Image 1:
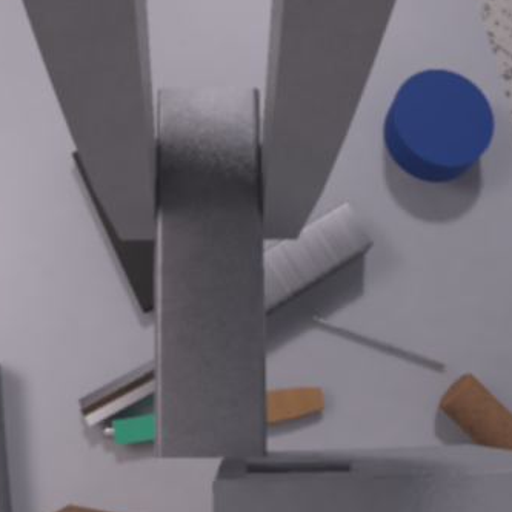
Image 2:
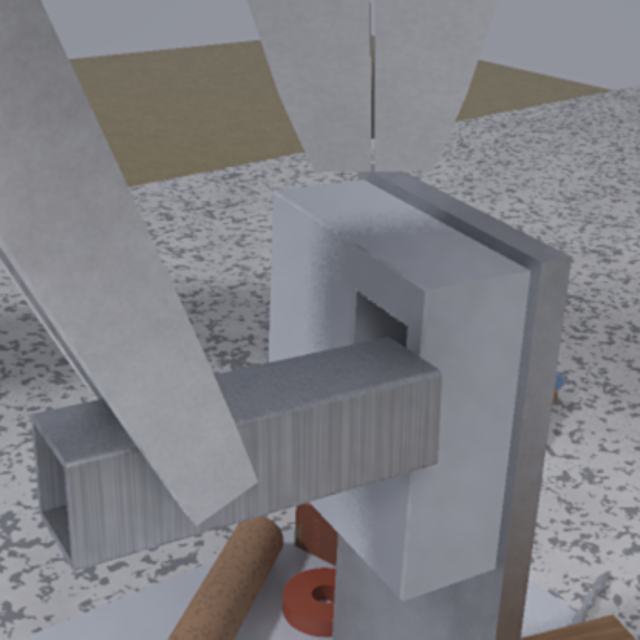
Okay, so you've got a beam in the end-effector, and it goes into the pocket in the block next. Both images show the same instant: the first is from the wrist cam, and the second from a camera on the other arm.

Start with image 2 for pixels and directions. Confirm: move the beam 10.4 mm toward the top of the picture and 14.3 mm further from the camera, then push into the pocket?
No. Roll the beam 3° clockwise, as seen from its rear end. Then make that move, and push it straight in.
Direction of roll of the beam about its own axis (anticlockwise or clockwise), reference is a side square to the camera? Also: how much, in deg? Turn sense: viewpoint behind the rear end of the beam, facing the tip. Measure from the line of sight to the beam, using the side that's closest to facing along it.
31° clockwise
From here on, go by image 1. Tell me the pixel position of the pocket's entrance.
(304, 467)
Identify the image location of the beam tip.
(210, 454)
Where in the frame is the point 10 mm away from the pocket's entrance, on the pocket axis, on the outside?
(303, 414)
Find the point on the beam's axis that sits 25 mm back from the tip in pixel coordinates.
(209, 323)
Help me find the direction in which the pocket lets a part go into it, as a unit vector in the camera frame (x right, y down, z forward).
[0.01, 0.99, -0.14]
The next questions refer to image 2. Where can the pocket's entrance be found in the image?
(375, 354)
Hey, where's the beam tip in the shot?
(410, 399)
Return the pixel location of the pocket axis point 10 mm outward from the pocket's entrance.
(333, 363)
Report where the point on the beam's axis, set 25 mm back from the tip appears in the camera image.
(296, 428)
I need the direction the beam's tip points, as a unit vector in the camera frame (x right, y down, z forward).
[0.84, -0.16, 0.52]
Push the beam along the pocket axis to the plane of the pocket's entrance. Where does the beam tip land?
(421, 396)
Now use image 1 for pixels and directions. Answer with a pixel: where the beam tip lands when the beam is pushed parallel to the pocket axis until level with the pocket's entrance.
(211, 467)
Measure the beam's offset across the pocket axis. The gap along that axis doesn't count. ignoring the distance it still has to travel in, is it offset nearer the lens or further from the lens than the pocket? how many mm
further from the lens, 1.1 mm
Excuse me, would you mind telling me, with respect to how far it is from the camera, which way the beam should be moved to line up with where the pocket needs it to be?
Nearer the camera
